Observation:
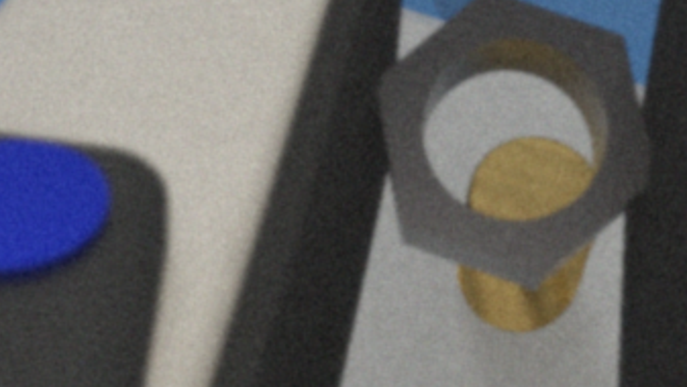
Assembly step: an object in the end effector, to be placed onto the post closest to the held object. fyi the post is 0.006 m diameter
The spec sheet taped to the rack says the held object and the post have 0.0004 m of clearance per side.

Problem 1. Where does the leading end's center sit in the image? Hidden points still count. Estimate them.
(507, 154)
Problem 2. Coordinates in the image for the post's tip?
(535, 197)
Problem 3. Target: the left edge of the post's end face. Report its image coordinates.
(468, 184)
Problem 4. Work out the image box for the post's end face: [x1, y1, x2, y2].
[467, 134, 602, 263]
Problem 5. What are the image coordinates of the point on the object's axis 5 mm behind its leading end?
(515, 128)
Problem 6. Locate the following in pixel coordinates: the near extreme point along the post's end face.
(522, 262)
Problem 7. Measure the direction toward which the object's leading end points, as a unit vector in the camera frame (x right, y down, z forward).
[-0.04, 0.31, 0.95]
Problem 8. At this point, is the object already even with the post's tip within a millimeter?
no
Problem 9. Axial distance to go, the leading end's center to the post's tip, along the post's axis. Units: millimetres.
5 mm
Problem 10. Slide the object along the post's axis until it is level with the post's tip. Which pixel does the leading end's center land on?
(500, 192)
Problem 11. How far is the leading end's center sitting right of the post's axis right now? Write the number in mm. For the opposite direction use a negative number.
-1
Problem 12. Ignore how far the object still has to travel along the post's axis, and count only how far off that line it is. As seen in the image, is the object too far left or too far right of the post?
Too far left
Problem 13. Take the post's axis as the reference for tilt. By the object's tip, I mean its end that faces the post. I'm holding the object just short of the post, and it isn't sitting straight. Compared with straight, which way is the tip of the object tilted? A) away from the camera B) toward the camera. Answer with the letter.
A
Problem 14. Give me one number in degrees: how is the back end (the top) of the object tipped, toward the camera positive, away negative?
+9.6°
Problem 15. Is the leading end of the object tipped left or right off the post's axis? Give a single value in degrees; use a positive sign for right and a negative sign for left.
-1.8
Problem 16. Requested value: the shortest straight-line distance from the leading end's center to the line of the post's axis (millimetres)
1
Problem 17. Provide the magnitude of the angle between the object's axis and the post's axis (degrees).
9.7
